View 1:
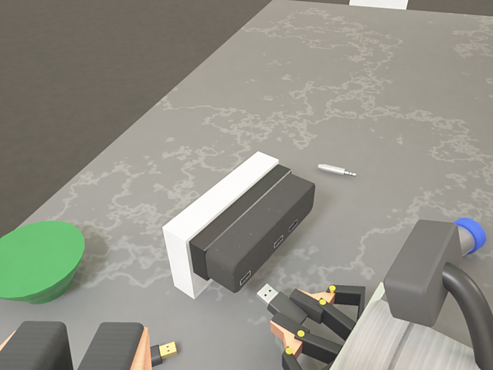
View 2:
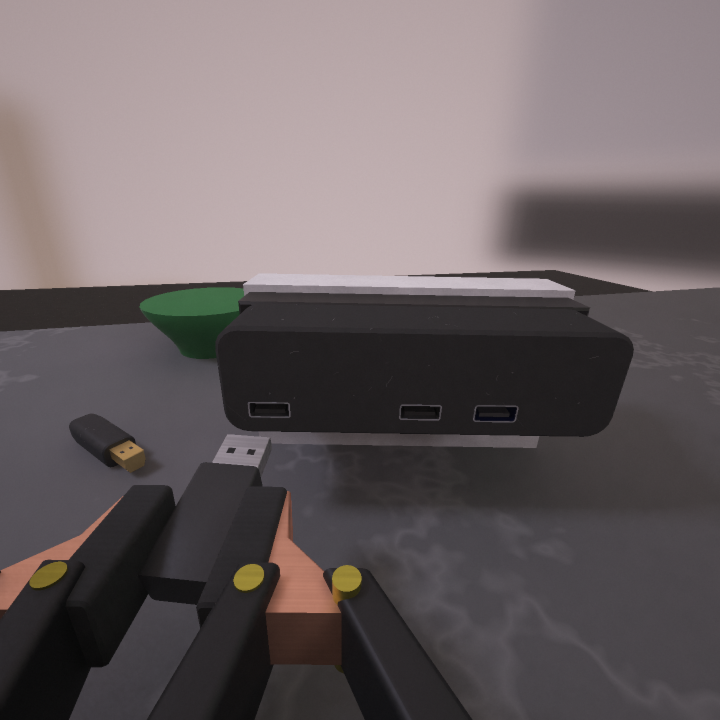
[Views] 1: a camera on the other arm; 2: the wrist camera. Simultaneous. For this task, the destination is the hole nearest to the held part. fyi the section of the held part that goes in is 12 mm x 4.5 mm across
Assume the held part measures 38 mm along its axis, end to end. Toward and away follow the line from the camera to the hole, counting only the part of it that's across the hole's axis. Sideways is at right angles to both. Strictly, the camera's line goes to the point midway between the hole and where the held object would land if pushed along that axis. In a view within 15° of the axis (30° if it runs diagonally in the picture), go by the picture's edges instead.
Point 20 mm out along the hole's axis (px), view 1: [266, 290]

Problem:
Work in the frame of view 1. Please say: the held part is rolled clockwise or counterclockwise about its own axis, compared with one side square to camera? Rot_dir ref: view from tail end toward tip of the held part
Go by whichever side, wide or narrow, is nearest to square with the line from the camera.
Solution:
Clockwise
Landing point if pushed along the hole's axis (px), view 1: [244, 279]
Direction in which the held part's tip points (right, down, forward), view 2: [0.09, -0.55, 0.83]
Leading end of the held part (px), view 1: [261, 289]

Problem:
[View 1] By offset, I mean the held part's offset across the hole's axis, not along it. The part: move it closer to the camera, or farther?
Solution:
Farther

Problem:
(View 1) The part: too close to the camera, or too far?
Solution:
Too close

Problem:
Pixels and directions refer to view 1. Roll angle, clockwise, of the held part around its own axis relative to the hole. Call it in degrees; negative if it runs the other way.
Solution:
0

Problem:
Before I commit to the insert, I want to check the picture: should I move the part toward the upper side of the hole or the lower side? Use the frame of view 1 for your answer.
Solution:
Move it toward the upper side in the picture.

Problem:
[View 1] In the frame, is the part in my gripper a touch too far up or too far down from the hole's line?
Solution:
down
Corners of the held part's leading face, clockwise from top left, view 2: [227, 433], [270, 436], [272, 448], [230, 445]
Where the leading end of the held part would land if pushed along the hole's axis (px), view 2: [264, 409]
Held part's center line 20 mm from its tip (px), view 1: [281, 307]

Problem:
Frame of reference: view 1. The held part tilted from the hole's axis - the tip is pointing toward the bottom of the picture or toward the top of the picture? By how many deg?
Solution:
Up, 10 degrees
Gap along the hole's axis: 16.6 mm
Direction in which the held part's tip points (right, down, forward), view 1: [-0.73, -0.55, 0.40]
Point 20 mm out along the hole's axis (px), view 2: [251, 449]
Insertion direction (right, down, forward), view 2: [0.00, -0.39, 0.92]

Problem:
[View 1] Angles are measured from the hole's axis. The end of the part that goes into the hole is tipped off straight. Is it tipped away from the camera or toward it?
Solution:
toward

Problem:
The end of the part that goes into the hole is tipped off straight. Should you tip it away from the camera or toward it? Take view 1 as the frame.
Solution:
away
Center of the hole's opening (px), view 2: [269, 409]
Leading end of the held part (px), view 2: [250, 441]
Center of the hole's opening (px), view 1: [245, 277]
